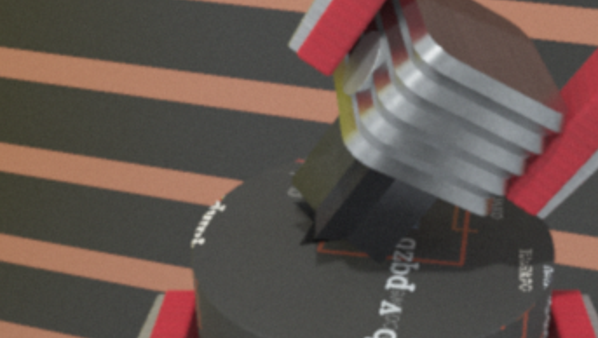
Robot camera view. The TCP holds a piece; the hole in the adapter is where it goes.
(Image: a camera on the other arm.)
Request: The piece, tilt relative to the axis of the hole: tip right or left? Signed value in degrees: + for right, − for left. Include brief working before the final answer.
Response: Tip at x=342, y=216
30 mm back along its center line: x=445, y=87
If it were straight, that would be at x=339, y=51
The difference has a component of 104.6 px right
At about 6.44 px/mm, that's 104.6 / 6.44 = 16.2 mm
Its tail end leans asin(16.2 / 30) = 33° that way, so its tip points left
Answer: -33
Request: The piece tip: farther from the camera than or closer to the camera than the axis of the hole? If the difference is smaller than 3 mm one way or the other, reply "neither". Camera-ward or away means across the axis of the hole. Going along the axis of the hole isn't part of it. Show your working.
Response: Tip at x=342, y=216, hole at x=350, y=218
Gap along the axis ≈ 5.2 mm
Pushed straight in, it lands at x=343, y=241
Its miss has a component of 22.7 px closer to the camera
Scale that way ≈ 3.14 px/mm
Offset = 22.7 / 3.14 = 7.2 mm
Answer: Closer
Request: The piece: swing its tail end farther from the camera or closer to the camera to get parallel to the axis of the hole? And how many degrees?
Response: 7 degrees farther
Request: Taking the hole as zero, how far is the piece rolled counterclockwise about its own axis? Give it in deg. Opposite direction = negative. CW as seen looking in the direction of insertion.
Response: 19
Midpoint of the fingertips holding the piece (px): x=422, y=117
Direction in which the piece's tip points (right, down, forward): [-0.55, 0.72, 0.43]
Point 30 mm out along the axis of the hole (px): x=348, y=64
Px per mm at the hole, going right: 5.5
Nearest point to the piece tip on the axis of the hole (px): x=350, y=194
